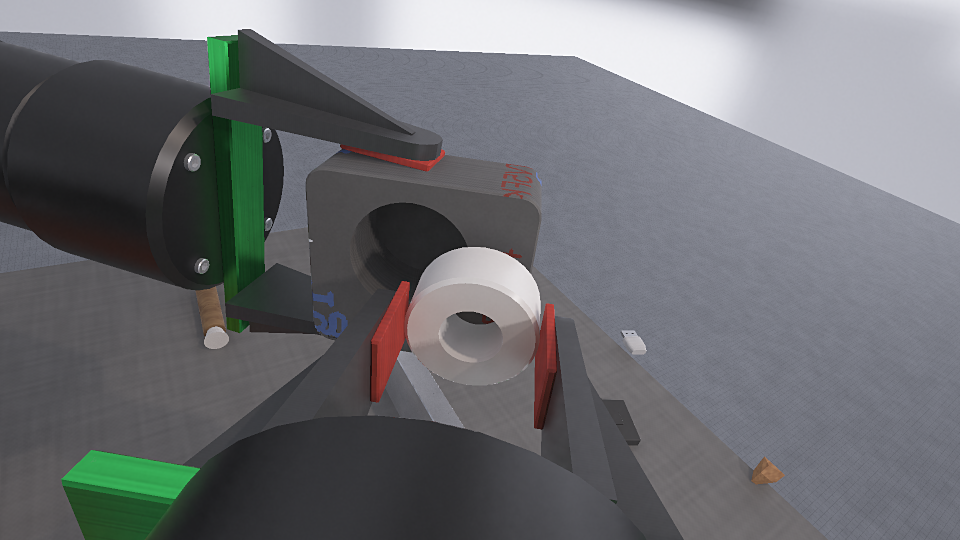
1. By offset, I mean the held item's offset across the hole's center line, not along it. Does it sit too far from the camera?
Yes.
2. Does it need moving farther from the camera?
No.
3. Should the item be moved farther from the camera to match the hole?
No
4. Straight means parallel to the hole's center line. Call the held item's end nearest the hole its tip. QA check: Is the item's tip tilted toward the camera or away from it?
The tip is tilted 2.5° toward the camera.
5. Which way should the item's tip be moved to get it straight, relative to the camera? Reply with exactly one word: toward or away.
away
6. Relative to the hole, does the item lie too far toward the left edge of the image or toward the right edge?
It lies too far toward the right edge.
